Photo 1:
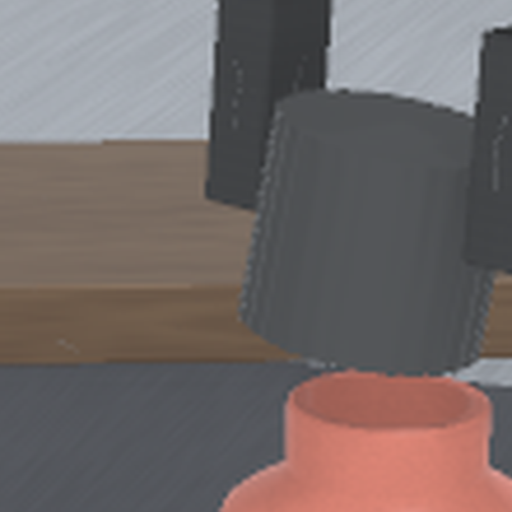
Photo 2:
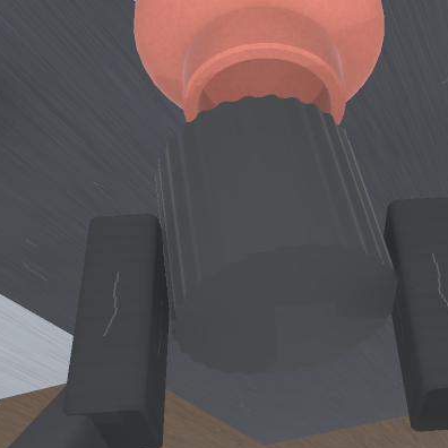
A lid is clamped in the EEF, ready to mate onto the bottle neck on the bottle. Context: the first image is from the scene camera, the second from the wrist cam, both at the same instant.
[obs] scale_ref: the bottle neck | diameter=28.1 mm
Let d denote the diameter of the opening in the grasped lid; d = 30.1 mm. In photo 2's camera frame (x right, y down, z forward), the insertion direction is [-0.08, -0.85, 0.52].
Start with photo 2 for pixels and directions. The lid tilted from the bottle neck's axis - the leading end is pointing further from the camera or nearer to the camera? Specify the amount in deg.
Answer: further, 5°
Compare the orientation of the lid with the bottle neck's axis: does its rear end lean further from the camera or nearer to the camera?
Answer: nearer
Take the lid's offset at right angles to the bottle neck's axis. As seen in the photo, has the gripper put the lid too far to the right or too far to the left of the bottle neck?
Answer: It has put it too far to the left.
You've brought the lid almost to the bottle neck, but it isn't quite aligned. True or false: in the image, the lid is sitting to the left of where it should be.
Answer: True
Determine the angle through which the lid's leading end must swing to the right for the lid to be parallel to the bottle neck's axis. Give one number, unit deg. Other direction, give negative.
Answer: 7
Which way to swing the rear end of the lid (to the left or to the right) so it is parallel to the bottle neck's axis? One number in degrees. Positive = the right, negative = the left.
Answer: -7
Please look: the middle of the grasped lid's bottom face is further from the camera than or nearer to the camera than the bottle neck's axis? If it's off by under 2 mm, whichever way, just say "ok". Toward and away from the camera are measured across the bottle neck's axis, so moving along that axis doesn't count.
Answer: further
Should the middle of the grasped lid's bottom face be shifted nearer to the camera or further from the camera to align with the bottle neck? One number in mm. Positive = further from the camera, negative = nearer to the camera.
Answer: -4.5
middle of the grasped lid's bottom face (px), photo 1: [358, 332]
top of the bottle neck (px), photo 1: [389, 399]
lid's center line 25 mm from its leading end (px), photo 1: [392, 159]
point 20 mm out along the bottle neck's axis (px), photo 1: [394, 260]
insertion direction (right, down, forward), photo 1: [-0.02, 0.95, 0.31]
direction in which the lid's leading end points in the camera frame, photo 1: [-0.17, 0.93, 0.33]
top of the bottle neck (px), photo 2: [265, 110]
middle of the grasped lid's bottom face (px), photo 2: [256, 174]
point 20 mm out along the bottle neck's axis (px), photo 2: [270, 202]
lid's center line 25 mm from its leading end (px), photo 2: [282, 292]
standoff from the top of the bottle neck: 10.3 mm
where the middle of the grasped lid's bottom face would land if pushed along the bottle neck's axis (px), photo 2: [254, 129]
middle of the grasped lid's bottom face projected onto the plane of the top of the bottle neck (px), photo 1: [356, 403]
